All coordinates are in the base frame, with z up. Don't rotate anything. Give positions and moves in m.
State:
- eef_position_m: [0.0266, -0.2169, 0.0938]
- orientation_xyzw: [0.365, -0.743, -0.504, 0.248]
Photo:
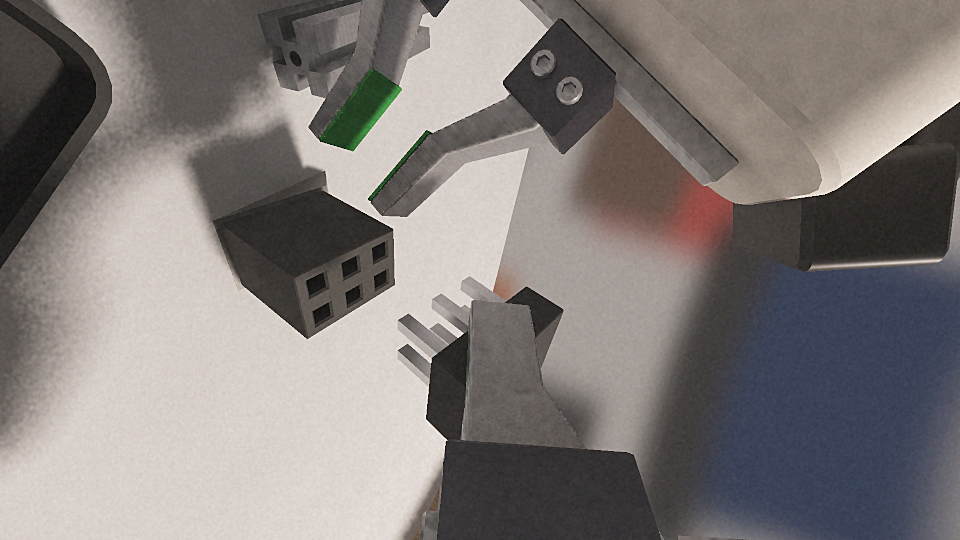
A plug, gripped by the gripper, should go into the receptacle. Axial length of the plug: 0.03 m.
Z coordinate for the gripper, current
0.0938 m
